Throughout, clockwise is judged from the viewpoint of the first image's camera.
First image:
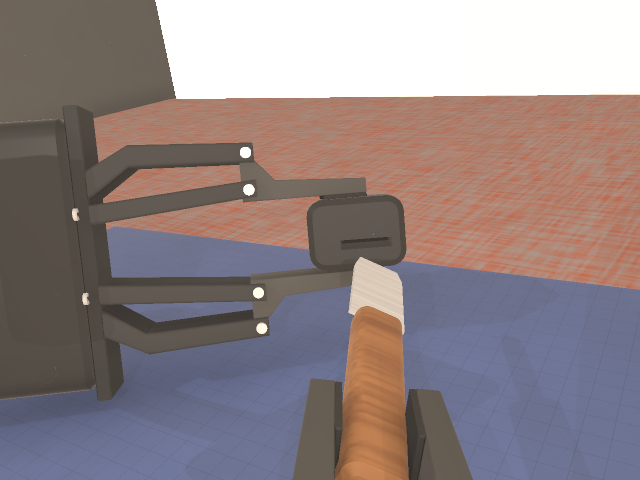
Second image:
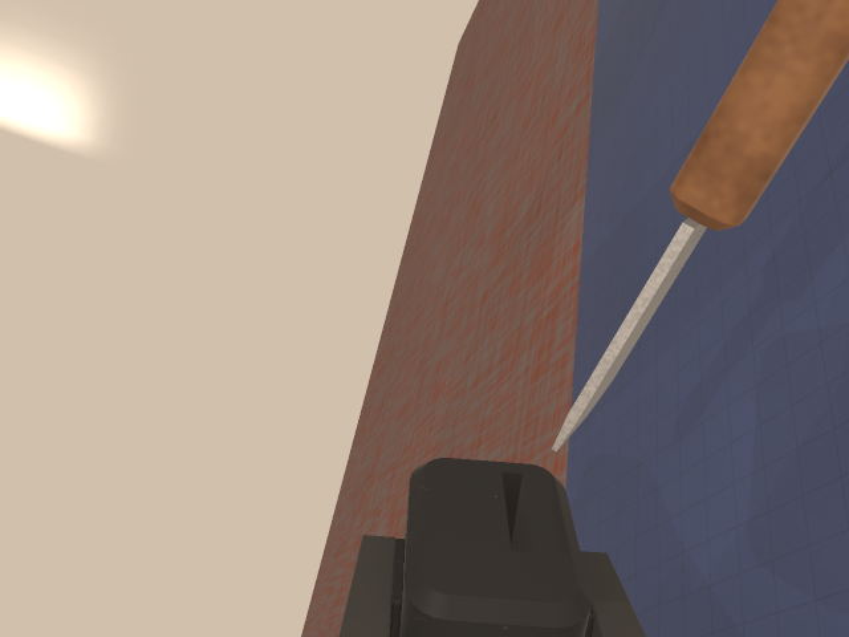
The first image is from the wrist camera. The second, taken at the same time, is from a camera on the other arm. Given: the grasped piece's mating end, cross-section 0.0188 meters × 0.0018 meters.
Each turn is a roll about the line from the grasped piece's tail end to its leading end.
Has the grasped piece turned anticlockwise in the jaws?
no
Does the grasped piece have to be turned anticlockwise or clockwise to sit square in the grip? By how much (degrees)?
anticlockwise, 18°
